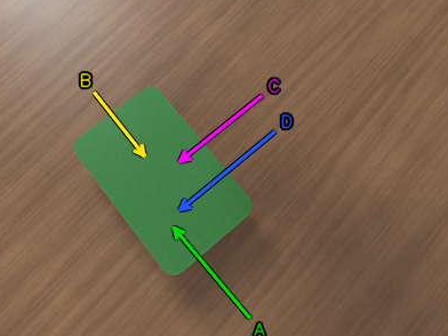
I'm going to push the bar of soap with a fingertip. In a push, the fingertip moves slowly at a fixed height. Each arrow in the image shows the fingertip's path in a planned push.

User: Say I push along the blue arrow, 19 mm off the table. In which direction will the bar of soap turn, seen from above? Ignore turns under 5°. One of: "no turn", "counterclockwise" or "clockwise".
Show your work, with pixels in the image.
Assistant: The push goes from [274, 132] to [180, 209].
In the image, it goes mostly left.
The center of mass is at [161, 178].
The push's line passes below the center of mass.
Pushing left, below the center of mass, turns it clockwise.
Answer: clockwise
